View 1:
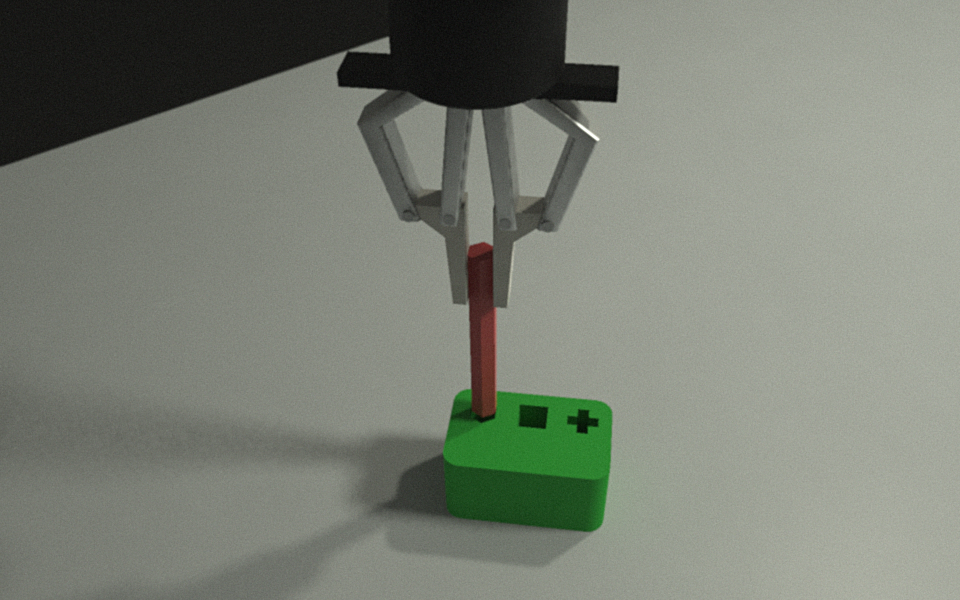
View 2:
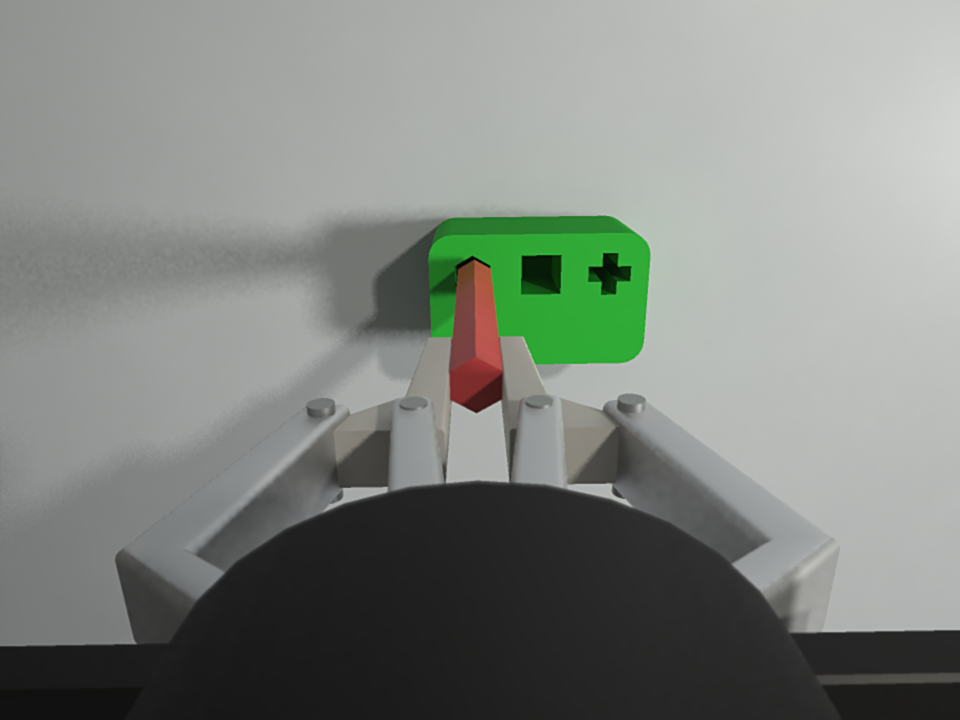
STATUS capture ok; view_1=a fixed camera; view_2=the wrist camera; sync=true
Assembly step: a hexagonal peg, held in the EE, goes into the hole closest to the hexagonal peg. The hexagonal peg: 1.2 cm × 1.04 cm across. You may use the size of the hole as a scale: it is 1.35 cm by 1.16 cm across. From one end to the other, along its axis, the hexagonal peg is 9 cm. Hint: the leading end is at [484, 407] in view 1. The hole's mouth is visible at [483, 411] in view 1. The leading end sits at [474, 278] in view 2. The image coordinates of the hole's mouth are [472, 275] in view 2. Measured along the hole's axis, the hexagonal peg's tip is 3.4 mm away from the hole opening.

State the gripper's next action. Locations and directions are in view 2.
Shift the hexagonal peg 0.6 mm left. Then push it straight in.
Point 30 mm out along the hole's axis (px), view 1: [482, 365]
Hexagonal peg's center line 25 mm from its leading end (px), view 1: [483, 368]
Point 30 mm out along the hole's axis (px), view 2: [472, 299]
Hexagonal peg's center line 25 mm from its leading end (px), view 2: [474, 298]
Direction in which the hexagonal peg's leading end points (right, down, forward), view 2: [-0.01, -0.35, 0.94]
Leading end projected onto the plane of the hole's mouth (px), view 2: [474, 275]
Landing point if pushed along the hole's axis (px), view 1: [484, 412]

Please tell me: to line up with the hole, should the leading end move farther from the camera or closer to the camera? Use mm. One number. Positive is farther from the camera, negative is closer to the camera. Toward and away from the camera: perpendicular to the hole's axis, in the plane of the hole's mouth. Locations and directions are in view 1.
0.1
